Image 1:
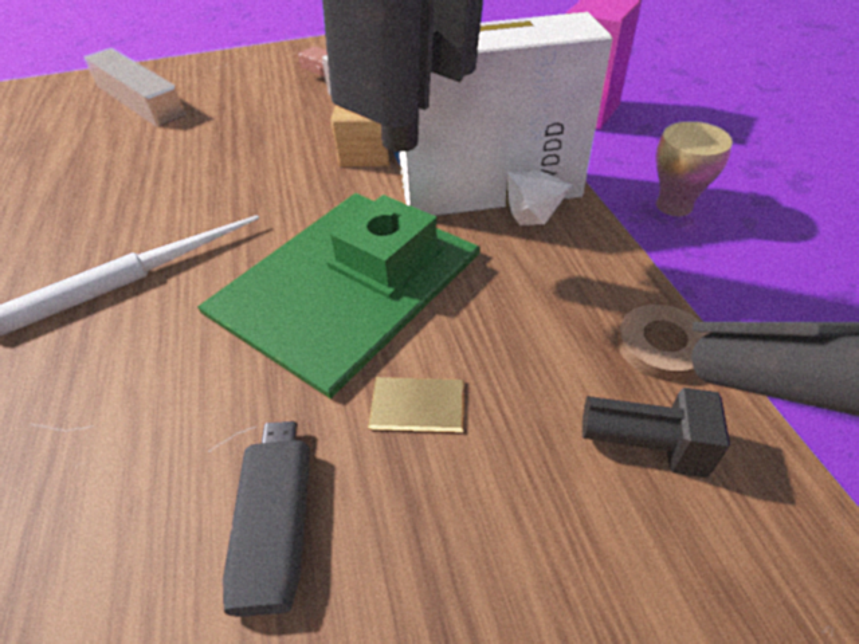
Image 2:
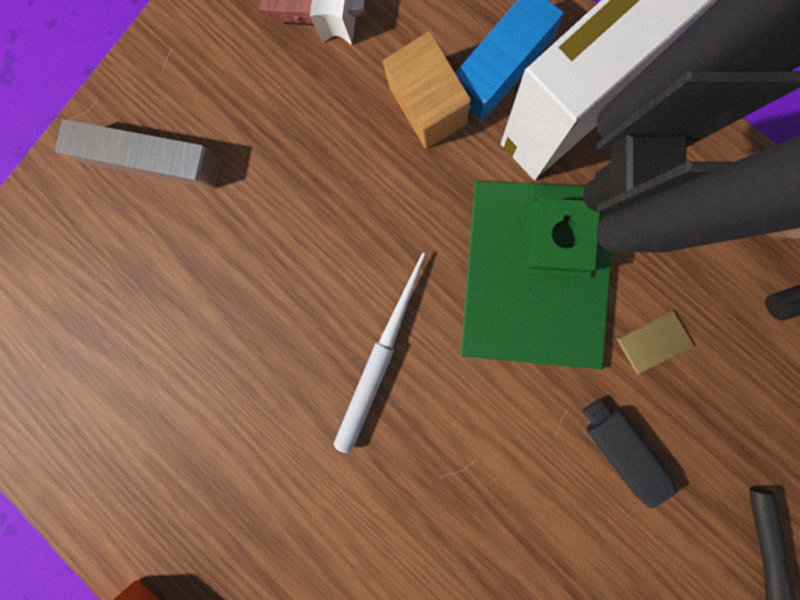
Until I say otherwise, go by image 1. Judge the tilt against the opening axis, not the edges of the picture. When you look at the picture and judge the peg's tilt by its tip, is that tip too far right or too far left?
The tip is too far left.
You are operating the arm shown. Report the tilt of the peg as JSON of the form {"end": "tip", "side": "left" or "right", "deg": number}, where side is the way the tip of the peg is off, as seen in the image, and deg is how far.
{"end": "tip", "side": "left", "deg": 5}
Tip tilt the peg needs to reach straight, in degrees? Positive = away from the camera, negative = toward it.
-5°
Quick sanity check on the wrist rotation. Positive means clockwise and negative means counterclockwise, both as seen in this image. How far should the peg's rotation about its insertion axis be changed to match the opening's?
5°
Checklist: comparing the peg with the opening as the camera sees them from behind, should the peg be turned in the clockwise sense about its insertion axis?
Yes
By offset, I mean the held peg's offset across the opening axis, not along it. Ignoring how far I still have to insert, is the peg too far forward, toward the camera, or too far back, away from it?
It's too far back.
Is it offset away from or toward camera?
Away
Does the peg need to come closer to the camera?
Yes.
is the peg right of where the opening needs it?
yes
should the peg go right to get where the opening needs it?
no
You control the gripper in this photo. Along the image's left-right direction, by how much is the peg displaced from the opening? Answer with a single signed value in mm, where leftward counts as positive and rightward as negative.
-7 mm
